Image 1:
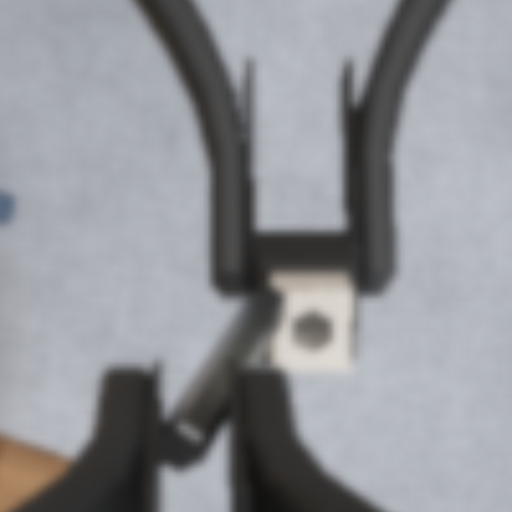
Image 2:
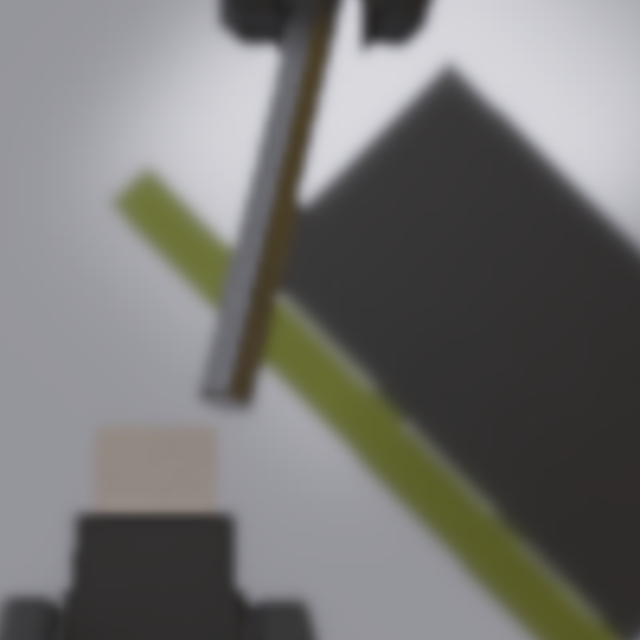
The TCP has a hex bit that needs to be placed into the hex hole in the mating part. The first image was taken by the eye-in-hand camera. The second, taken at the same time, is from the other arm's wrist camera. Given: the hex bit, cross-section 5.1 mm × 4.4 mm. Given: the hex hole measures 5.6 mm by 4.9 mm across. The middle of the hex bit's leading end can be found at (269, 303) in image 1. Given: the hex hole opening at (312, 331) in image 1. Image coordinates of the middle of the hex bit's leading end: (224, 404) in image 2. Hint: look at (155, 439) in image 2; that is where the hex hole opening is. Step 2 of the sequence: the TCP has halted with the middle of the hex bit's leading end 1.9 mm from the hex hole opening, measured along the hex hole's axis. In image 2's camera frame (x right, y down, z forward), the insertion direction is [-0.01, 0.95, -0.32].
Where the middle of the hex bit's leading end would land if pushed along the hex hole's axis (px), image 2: (224, 428)
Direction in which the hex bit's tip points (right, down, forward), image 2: [-0.24, 0.92, -0.31]

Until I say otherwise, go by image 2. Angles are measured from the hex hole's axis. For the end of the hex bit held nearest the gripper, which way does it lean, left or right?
right

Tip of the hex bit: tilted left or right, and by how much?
Left by 13°

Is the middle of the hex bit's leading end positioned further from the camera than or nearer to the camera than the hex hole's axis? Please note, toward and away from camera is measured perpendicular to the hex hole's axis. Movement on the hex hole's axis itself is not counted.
Nearer
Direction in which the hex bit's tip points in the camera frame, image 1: [0.22, -0.17, 0.96]
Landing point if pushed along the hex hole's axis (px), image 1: (268, 298)
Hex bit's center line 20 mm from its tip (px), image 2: (279, 173)
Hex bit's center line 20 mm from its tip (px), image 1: (235, 358)
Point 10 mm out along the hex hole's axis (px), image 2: (156, 320)
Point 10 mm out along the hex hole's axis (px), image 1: (319, 358)

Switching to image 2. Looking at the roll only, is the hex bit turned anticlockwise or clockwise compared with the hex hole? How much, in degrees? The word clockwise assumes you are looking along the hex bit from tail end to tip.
Unclear from this view: somewhere between 21 degrees clockwise and 10 degrees anticlockwise. I'd look again from closer, or from another side.

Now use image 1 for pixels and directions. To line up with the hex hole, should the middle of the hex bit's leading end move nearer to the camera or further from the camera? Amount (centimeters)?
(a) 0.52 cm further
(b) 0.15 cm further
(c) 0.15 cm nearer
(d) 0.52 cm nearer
a

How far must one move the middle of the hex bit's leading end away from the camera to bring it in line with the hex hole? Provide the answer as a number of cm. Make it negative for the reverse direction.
0.52
